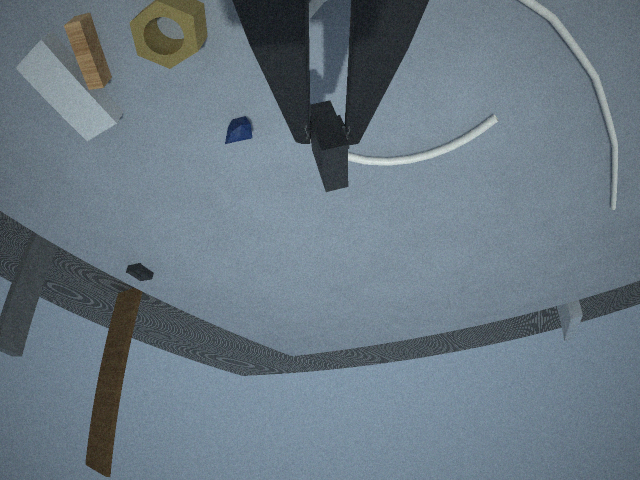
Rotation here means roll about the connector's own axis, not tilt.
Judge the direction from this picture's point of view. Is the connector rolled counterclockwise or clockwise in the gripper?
counterclockwise
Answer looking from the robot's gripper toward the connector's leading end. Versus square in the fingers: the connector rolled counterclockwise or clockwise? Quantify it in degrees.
counterclockwise, 16°
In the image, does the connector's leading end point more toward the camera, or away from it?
away
